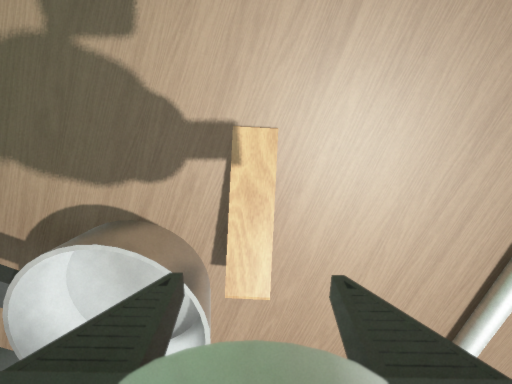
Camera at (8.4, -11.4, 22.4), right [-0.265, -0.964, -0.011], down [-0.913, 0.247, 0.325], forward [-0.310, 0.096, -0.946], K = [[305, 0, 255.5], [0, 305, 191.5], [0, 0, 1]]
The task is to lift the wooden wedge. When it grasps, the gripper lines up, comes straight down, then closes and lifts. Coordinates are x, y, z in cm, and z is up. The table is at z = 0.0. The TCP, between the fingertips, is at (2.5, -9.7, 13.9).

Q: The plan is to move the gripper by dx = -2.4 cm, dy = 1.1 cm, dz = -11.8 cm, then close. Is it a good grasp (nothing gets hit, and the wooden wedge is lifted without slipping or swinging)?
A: Yes

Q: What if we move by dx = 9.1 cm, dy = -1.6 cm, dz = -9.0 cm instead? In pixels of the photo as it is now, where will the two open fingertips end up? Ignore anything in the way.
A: (194, 24) and (288, 25)

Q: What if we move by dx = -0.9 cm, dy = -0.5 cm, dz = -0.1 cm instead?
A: (206, 301) and (348, 303)

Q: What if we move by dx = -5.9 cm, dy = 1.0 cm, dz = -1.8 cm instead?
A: (216, 373) and (324, 375)
